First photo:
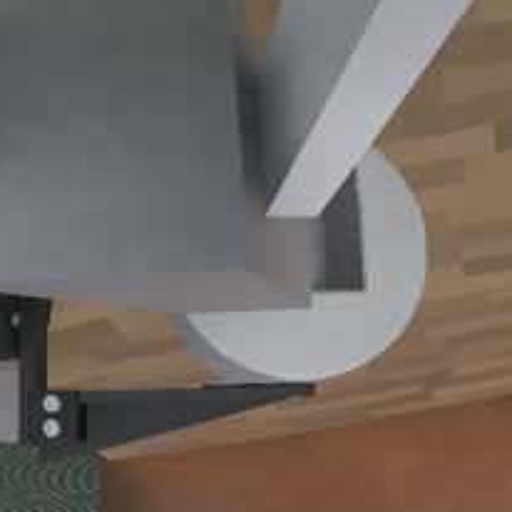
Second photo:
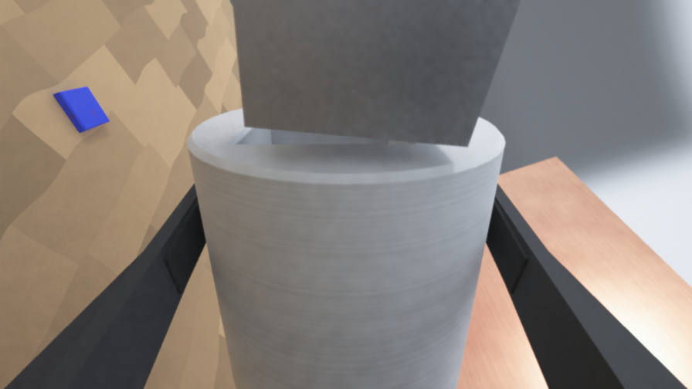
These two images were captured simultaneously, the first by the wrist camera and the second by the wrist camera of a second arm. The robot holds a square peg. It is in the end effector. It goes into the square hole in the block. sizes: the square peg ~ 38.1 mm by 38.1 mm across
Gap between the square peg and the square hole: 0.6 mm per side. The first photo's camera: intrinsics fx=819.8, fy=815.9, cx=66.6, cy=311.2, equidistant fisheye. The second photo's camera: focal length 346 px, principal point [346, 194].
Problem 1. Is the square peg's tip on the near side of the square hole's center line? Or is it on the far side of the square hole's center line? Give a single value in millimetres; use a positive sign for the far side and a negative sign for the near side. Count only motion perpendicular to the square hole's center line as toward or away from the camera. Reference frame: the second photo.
-18
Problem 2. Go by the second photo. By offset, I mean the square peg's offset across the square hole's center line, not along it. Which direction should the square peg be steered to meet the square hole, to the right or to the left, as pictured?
It should be steered to the left.
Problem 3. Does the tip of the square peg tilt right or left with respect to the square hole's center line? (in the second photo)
Left
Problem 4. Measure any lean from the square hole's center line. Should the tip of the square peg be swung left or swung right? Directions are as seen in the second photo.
It should be swung right.
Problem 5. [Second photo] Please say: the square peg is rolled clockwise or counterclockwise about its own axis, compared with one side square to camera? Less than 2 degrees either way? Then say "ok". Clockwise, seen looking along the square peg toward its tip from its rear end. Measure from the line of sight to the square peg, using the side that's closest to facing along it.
Counterclockwise
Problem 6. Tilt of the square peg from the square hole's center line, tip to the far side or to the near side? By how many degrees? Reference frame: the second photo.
Far side, 14 degrees
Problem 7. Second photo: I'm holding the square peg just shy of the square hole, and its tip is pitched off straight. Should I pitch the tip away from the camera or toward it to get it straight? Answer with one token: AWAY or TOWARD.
TOWARD
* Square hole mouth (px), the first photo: [297, 225]
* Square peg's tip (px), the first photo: [242, 244]
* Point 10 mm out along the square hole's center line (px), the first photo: [302, 217]
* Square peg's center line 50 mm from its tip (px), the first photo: [211, 220]
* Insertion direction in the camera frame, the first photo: [0.12, 0.13, 0.98]
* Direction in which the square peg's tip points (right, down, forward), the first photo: [0.35, 0.03, 0.94]
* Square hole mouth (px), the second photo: [326, 122]
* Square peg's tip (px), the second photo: [356, 93]
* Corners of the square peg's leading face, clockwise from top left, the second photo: [280, 57], [428, 72], [467, 147], [244, 127]
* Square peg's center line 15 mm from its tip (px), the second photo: [365, 16]
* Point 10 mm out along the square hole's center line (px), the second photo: [325, 84]
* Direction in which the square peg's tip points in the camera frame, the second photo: [-0.09, 0.78, 0.62]
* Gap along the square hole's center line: 10 mm
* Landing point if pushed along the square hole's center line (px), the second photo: [355, 140]
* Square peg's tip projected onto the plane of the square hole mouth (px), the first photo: [239, 251]
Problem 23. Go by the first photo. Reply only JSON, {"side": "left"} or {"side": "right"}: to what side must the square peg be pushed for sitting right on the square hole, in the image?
{"side": "right"}
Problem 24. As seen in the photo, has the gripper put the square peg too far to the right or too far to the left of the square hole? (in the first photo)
It has put it too far to the left.
